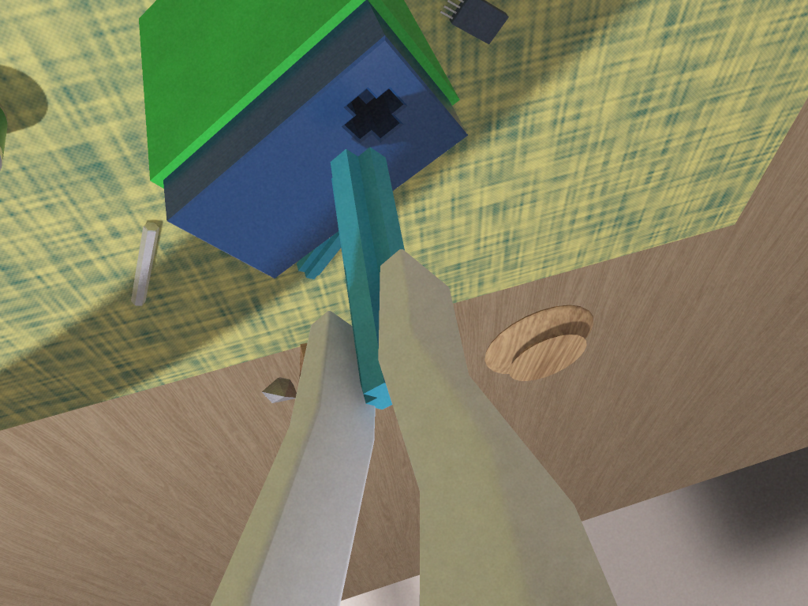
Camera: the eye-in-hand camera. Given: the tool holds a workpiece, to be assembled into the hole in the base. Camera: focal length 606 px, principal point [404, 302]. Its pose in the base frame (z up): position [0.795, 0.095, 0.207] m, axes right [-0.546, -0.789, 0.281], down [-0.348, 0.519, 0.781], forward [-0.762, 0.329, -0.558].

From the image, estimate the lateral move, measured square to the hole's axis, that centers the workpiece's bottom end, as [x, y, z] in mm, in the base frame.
[-0.8, -8.8, 0.0]

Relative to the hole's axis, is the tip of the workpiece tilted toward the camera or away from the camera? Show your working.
Tip at [358, 168]
30 mm back along its center line: [375, 267]
If it were straight, that would be at [390, 257]
The difference has a component of 4.4 px away from the camera
At about 2.82 px/mm, that's 4.4 / 2.82 = 1.6 mm
Its tail end leans asin(1.6 / 30) = 3° that way, so its tip points toward the camera
Answer: toward

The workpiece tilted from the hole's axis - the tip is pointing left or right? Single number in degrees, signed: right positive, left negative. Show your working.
Tip at [358, 168]
30 mm back along its center line: [375, 267]
If it were straight, that would be at [390, 257]
The difference has a component of 18.2 px left
At about 4.54 px/mm, that's 18.2 / 4.54 = 4.0 mm
Its tail end leans asin(4.0 / 30) = 8° that way, so its tip points right
Answer: 8

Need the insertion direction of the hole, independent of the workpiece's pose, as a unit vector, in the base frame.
[0.00, 0.00, -1.00]

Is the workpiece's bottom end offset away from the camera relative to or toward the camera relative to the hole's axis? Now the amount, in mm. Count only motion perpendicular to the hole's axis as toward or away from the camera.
away, 2.4 mm

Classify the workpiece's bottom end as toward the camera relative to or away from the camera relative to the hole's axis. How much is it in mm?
away, 2.4 mm

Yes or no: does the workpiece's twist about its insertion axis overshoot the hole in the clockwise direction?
No

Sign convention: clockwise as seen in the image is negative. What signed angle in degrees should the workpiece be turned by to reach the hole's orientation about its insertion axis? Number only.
-8

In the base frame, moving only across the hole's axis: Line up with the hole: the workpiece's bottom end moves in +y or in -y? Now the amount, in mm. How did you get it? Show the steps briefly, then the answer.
Move right ≈ 8.5 mm, along [-0.35, -0.94, 0.00]
Move away from the camera ≈ -2.4 mm, along [-0.94, 0.35, 0.00]
y: 8.5 × -0.94 + -2.4 × 0.35 = -8.8 mm
Answer: -y, 8.8 mm
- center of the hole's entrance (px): [374, 116]
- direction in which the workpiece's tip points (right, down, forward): [-0.17, -0.85, 0.50]
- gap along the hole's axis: 12.7 mm
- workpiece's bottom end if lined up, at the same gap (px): [387, 148]
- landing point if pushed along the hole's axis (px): [346, 135]
